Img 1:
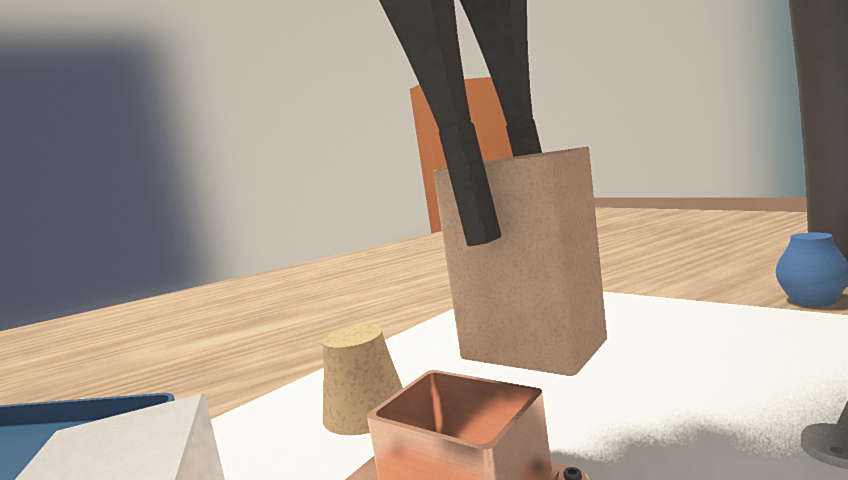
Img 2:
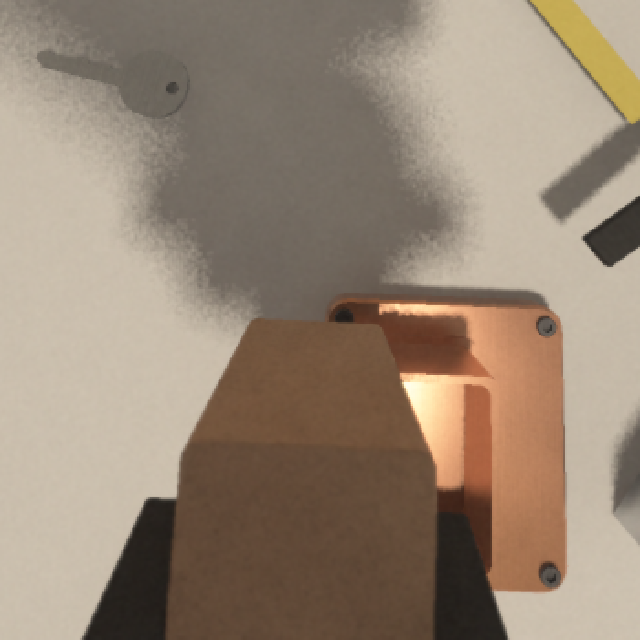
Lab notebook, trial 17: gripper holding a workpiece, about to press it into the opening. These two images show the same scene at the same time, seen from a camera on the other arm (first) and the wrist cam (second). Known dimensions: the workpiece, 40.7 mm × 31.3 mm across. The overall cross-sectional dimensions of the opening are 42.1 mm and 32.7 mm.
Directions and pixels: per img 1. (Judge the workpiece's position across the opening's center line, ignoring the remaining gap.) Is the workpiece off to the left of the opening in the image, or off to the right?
It's off to the right.
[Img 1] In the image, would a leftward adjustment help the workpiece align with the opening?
Yes
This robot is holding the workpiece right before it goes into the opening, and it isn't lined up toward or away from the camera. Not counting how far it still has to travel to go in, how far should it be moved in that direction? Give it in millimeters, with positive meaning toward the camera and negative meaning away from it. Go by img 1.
+14.1 mm
